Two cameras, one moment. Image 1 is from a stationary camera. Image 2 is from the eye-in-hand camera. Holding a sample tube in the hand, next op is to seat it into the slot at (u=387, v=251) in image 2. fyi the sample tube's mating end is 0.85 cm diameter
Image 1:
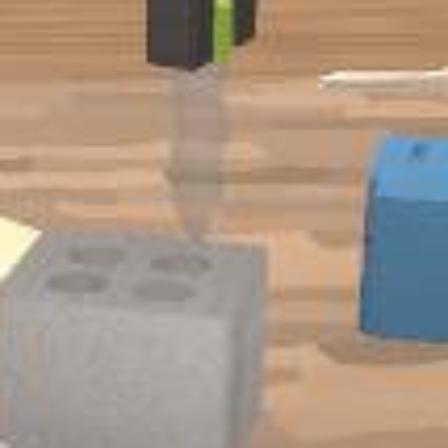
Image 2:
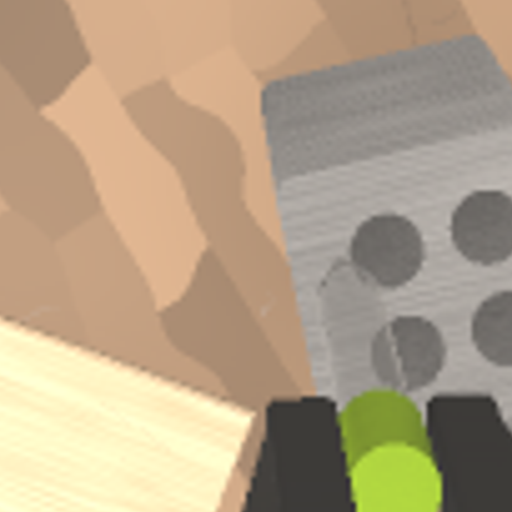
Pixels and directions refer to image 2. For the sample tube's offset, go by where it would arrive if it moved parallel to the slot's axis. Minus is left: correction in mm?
6.7 mm
